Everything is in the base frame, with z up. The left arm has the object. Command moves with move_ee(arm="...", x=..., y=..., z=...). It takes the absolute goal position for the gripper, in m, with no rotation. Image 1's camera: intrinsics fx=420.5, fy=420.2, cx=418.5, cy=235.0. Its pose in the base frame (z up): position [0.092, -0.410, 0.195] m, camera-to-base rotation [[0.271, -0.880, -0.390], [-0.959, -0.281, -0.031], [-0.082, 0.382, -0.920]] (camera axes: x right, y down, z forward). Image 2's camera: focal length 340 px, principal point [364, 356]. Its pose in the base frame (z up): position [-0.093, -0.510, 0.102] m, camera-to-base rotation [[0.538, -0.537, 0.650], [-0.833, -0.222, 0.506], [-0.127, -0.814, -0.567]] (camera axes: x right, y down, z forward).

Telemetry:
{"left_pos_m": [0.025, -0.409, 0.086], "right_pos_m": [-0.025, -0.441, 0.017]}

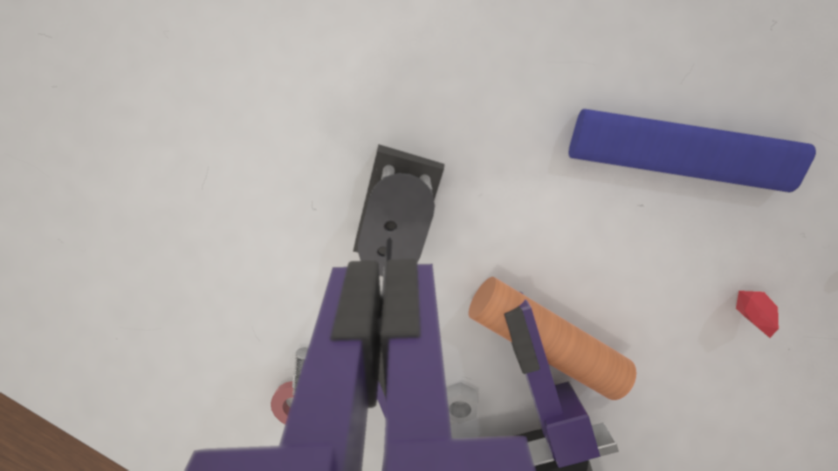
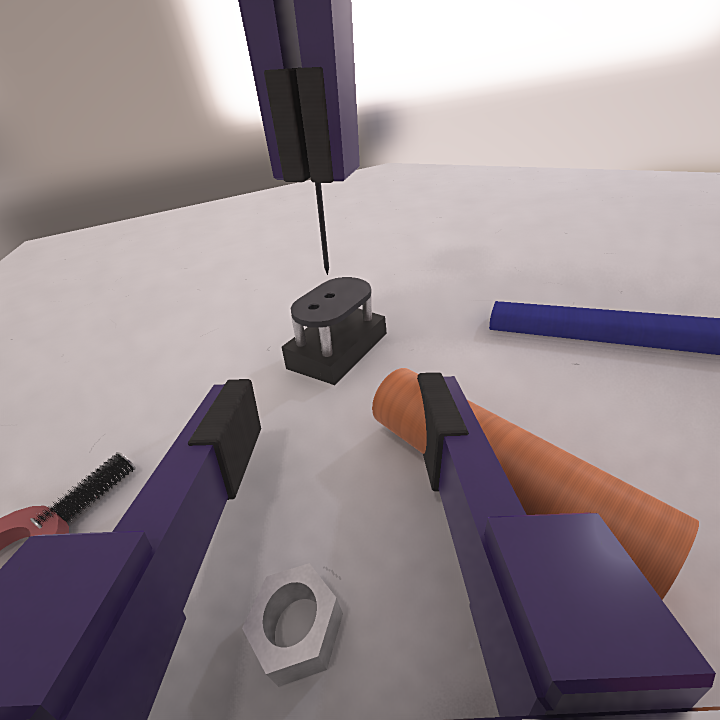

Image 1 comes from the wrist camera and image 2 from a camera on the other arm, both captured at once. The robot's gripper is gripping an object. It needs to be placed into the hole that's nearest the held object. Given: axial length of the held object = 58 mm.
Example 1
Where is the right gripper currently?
[-0.025, -0.441, 0.017]
